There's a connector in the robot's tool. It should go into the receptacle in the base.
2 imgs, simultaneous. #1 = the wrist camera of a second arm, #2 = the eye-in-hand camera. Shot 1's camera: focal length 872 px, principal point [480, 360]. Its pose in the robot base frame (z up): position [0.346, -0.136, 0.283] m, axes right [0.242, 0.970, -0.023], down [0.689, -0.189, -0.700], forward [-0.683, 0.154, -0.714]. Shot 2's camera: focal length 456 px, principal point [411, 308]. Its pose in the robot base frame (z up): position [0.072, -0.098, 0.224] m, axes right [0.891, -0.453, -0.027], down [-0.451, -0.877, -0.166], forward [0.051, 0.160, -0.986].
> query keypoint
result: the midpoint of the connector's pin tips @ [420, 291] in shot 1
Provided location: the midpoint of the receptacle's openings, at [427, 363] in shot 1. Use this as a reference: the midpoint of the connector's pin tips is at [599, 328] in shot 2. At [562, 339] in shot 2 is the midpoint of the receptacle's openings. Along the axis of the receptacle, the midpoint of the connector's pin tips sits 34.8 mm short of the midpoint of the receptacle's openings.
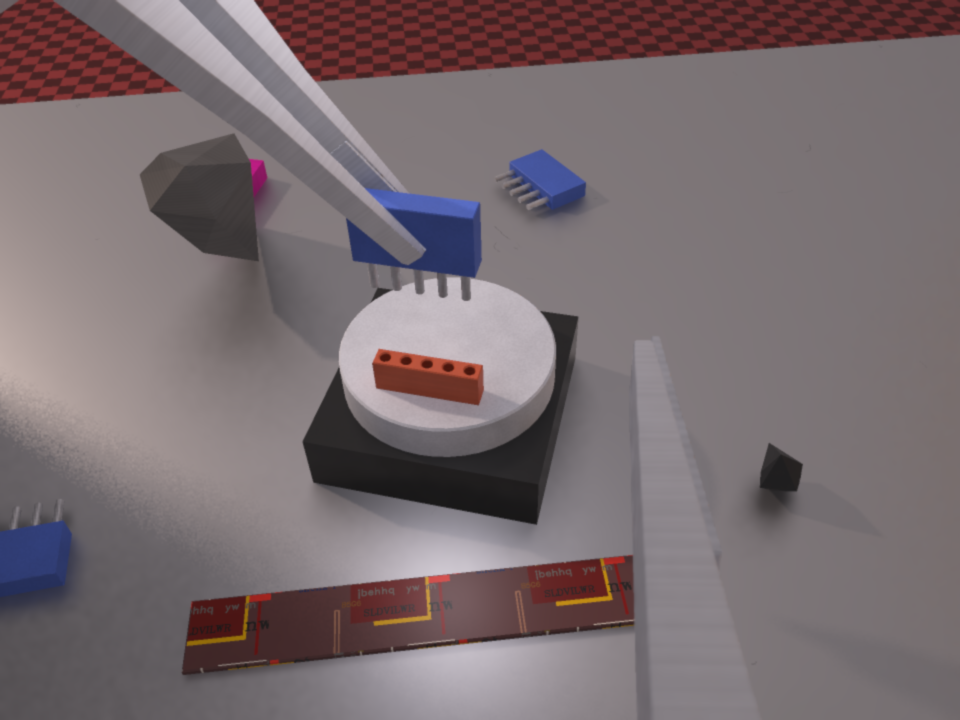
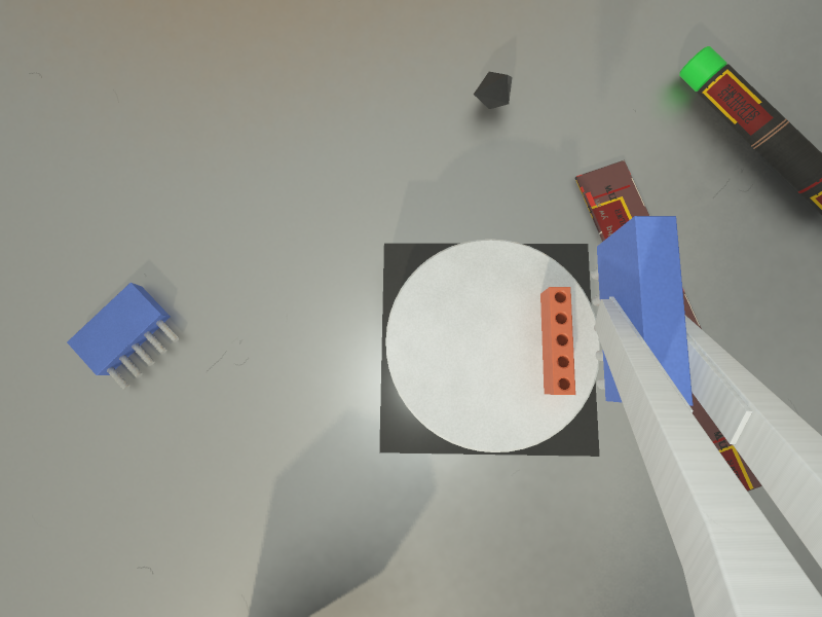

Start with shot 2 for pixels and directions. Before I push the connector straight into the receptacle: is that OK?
Yes. It's lined up and straight, so guide it straight in.
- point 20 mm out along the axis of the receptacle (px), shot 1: [423, 323]
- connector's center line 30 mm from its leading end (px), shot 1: [413, 218]
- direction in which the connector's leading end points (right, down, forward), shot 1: [0.02, 0.70, 0.71]
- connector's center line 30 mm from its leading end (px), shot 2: [649, 311]
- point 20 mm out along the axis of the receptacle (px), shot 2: [581, 333]
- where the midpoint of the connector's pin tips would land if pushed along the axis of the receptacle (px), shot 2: [563, 339]
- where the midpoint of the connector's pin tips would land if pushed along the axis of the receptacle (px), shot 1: [427, 363]
